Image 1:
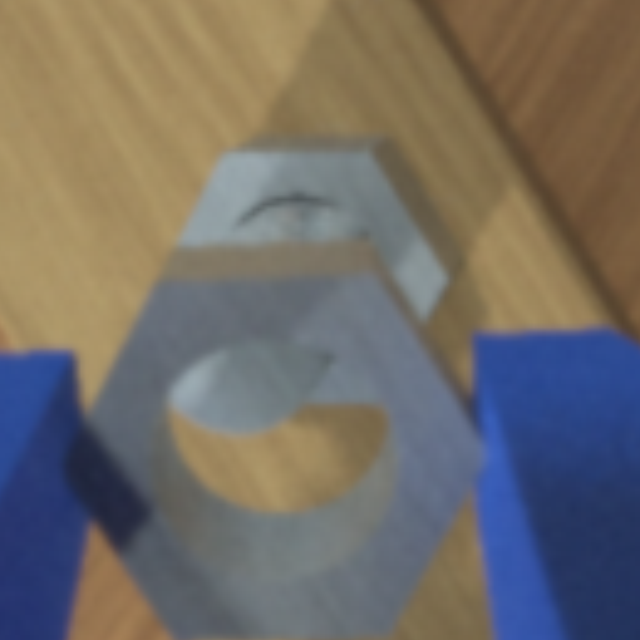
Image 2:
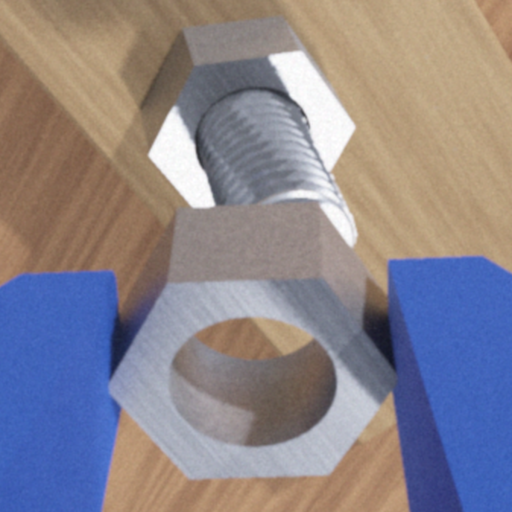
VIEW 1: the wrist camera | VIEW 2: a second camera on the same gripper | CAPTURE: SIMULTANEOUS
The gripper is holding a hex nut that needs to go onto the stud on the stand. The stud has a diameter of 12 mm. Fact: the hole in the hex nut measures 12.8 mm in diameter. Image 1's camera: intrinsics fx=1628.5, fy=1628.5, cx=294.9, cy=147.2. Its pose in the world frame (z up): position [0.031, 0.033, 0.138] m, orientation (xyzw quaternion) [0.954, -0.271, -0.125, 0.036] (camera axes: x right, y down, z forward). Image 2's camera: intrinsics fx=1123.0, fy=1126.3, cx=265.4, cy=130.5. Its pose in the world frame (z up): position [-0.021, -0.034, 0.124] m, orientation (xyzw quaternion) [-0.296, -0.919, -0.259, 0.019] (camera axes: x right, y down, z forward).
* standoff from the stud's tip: 8.2 mm
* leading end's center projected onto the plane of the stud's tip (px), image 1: x=309, y=368
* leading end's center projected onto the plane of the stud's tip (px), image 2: x=238, y=245
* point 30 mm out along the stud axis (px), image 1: x=59, y=518
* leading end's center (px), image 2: x=254, y=300
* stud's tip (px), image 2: x=293, y=248
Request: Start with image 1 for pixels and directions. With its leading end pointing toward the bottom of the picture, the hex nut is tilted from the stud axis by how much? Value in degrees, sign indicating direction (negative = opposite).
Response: 1
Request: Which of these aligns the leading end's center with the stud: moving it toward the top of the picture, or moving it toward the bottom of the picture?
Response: up
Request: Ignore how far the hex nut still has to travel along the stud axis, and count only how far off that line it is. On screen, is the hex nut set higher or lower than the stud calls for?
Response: lower
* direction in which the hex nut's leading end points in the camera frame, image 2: [0.01, -0.49, 0.87]
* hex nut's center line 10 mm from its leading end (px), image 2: x=252, y=382
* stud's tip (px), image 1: x=230, y=348
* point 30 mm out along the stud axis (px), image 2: x=387, y=496
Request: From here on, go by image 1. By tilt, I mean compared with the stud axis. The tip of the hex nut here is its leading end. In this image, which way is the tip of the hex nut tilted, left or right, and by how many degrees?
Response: Left, 11 degrees
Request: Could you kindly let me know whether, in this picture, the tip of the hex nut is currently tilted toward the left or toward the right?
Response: The tip is tilted toward the left.
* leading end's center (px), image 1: x=279, y=405
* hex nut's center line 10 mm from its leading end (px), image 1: x=273, y=460
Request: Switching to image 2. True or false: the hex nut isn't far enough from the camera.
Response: True
